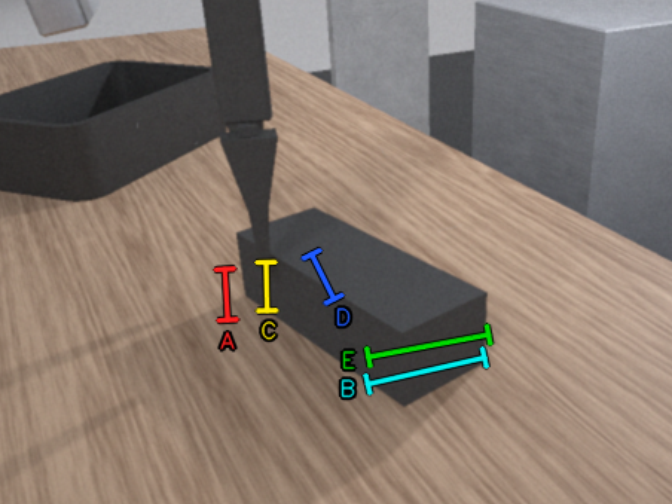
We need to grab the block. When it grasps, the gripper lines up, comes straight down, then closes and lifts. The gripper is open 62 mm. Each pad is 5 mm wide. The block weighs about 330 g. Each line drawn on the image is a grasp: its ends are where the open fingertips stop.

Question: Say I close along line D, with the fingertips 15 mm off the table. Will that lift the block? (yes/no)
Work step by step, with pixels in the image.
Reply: Open fingertips: [311, 254] and [333, 299]
Way in: a finger hits the block at [304, 214].
Answer: no
